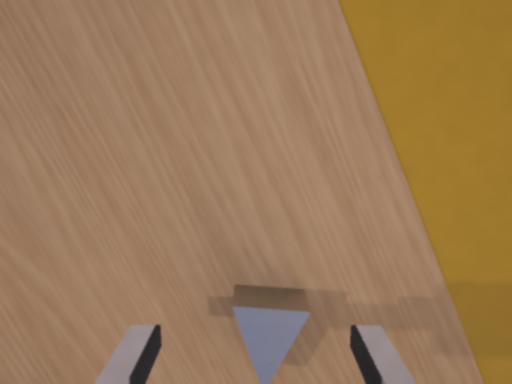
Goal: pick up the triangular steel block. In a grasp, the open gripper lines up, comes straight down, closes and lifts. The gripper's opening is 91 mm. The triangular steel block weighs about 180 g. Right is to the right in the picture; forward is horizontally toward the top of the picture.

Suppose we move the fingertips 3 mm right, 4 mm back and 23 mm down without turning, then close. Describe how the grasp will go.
It's held firmly, and lifts cleanly.
